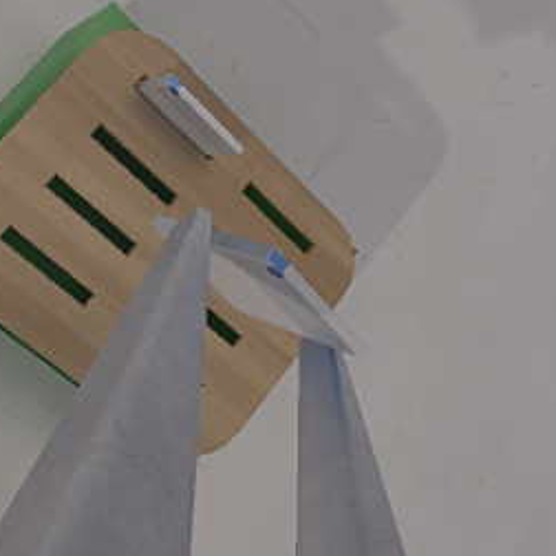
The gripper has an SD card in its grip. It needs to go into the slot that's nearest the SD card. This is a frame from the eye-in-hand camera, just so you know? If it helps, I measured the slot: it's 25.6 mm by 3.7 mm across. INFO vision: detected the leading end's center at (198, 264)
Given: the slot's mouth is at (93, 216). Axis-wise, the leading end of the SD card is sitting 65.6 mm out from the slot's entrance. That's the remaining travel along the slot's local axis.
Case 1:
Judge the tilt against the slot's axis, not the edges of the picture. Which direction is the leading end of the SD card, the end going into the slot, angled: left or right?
left
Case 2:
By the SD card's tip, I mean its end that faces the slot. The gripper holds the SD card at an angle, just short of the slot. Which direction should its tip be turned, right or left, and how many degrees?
Right, 11 degrees
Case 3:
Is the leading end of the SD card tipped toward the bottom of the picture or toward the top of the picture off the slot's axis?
up
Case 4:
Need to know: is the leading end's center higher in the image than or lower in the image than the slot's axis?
lower
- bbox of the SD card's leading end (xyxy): [148, 214, 244, 310]
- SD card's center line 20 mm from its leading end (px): (268, 288)
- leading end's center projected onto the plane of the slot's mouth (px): (102, 233)
